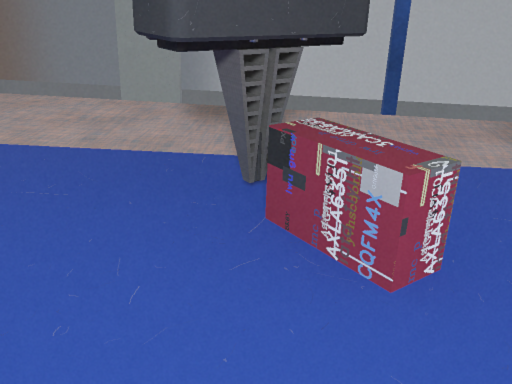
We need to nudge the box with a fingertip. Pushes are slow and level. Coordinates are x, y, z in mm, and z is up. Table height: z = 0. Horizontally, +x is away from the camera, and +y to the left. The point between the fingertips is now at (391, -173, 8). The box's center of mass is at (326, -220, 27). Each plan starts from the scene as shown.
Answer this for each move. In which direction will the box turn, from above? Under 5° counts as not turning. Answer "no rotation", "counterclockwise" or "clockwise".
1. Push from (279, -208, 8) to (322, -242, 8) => counterclockwise
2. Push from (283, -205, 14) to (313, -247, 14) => counterclockwise
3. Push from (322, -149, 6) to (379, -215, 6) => clockwise
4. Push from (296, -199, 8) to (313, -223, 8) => counterclockwise
